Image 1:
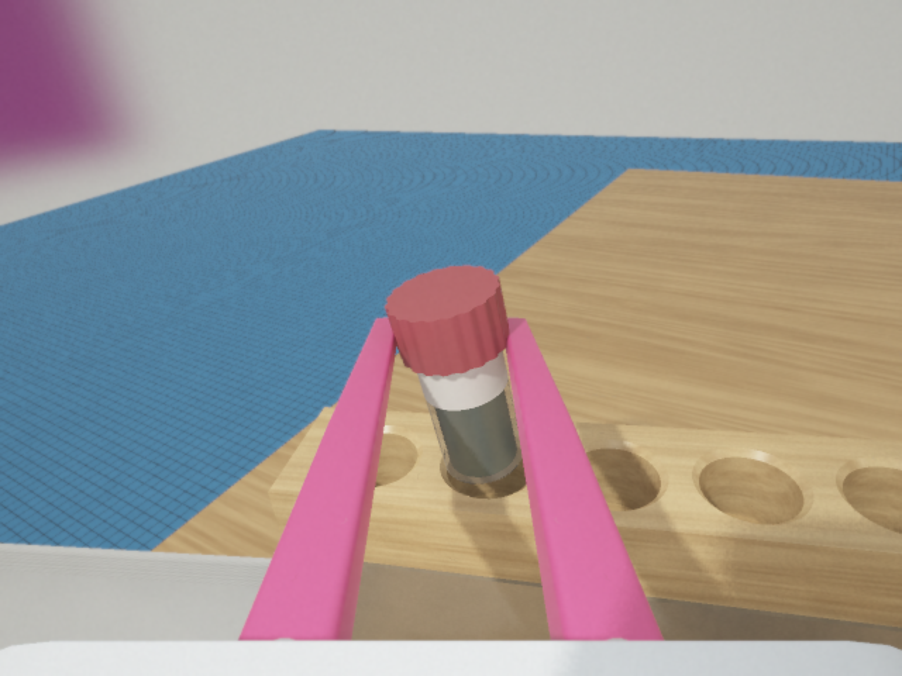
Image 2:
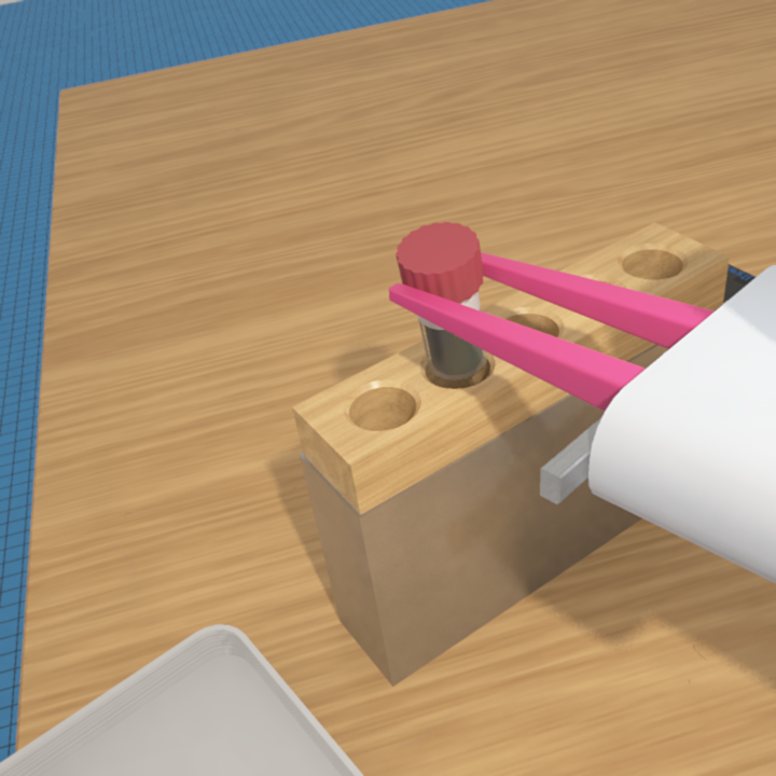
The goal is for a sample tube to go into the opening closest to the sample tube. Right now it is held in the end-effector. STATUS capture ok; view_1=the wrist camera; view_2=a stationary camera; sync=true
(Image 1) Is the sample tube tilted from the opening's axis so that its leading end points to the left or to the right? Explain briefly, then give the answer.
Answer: Leading end at (484, 457)
50 mm back along its center line: (445, 304)
If it were straight, that would be at (471, 298)
The difference has a component of 26.4 px to the left
At about 4.12 px/mm, that's 26.4 / 4.12 = 6.4 mm
Its back end leans asin(6.4 / 50) = 7° that way, so its leading end points to the right
Answer: right
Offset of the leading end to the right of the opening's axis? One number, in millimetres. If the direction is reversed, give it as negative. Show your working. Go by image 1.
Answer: Leading end at (484, 457), opening at (489, 462)
Gap along the axis ≈ 3.6 mm
Pushed straight in, it lands at (485, 466)
Its miss has a component of 4.2 px to the left
Scale that way ≈ 3.48 px/mm
Offset = 4.2 / 3.48 = 1.2 mm
Answer: -1.2
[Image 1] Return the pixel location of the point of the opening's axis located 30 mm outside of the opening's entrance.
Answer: (482, 375)
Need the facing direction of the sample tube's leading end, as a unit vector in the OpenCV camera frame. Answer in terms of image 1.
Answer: [0.22, 0.84, 0.50]
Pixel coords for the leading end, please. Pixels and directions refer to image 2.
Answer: (457, 360)
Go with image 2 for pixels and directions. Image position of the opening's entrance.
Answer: (457, 364)
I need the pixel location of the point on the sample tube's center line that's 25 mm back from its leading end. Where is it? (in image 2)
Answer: (448, 310)
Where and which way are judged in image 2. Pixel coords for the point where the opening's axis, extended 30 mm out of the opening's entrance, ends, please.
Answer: (451, 299)
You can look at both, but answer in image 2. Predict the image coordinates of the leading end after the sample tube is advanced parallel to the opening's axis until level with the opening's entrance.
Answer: (458, 367)
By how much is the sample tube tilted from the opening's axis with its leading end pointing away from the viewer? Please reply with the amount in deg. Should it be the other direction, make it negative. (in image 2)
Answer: +6
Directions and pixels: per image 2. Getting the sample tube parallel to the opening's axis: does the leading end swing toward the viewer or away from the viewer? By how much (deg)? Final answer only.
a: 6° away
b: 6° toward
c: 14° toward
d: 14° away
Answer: b
